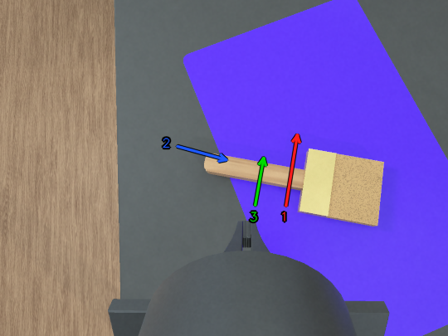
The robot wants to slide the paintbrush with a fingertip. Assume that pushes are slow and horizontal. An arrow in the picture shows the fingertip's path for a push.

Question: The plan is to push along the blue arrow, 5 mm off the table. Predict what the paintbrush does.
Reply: It slides along with almost no turn.
